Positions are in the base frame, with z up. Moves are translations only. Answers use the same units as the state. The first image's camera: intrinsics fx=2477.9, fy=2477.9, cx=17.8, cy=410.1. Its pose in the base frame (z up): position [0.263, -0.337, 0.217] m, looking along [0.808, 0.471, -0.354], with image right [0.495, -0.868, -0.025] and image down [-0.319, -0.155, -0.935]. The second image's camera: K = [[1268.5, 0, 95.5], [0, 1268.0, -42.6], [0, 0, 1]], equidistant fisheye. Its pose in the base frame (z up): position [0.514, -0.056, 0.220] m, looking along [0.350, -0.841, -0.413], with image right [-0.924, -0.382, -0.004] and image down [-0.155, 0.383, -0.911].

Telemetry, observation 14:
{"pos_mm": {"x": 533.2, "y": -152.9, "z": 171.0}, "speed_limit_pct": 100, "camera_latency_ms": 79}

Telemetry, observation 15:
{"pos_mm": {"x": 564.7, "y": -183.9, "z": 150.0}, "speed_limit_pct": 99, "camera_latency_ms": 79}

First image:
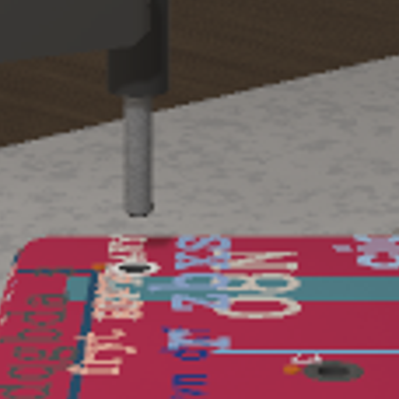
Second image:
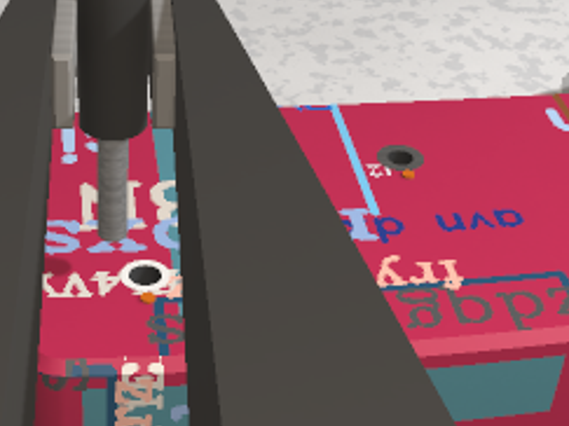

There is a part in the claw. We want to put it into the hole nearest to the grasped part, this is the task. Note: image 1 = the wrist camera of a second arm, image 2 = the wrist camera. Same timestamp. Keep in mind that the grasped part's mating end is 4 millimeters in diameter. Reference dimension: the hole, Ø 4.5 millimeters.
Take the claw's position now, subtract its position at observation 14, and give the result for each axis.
{"x": 31.5, "y": -31.0, "z": -21.0}
